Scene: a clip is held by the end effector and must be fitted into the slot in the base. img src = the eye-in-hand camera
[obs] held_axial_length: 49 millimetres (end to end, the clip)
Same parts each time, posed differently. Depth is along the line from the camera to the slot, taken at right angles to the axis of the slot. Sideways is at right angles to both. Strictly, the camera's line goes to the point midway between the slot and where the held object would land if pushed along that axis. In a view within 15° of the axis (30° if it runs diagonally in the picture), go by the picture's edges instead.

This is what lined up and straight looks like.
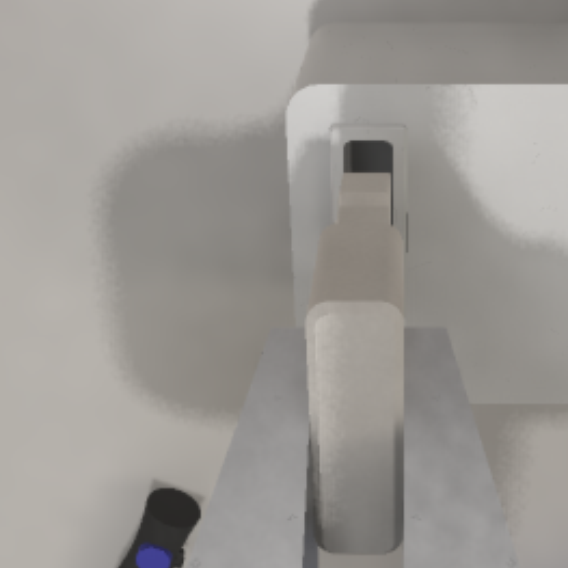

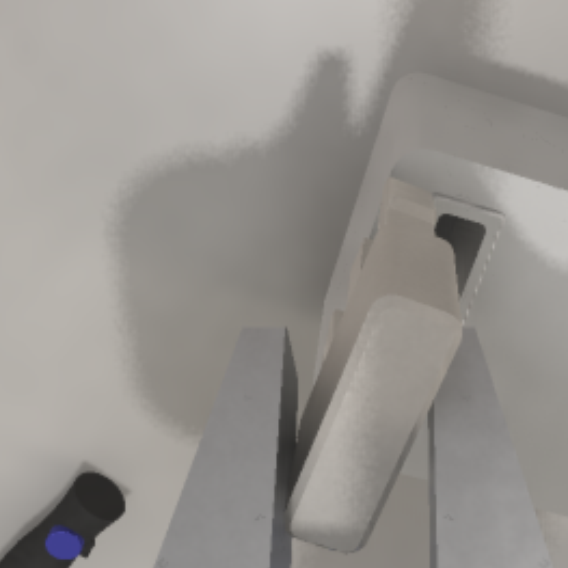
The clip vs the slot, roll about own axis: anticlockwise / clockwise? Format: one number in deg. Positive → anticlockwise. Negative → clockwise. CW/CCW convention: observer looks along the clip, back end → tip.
-4

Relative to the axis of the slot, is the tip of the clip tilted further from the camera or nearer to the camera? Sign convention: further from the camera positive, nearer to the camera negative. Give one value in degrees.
2

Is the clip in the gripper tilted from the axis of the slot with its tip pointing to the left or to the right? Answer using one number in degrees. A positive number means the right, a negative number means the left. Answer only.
1

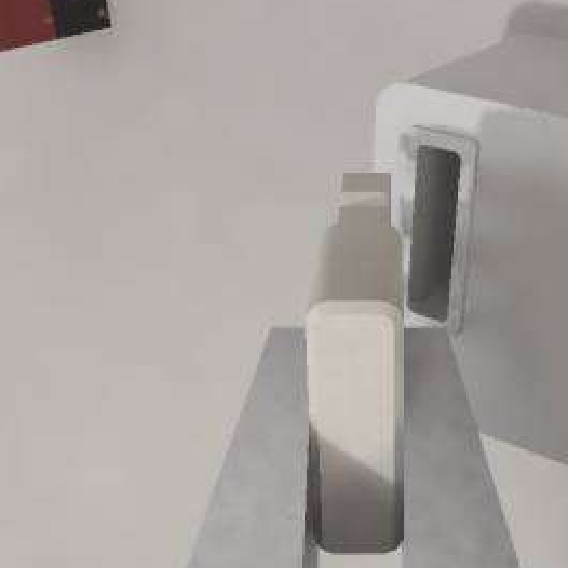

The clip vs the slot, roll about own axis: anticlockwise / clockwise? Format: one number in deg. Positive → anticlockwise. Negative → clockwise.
3

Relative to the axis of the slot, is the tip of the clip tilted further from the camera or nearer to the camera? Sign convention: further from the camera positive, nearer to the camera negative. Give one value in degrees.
24

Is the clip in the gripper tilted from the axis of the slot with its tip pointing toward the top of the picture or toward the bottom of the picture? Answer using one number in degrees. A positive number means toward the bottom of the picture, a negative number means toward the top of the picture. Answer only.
-20

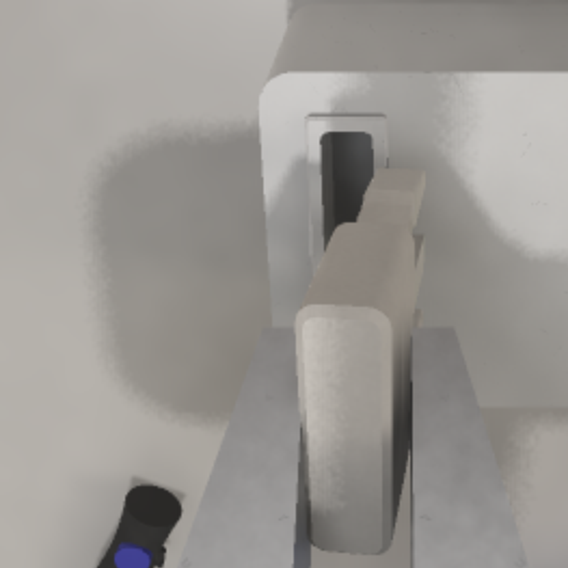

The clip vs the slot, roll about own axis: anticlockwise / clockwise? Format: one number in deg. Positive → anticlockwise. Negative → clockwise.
0

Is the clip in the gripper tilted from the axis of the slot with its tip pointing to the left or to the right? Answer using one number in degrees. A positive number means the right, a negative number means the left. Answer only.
7
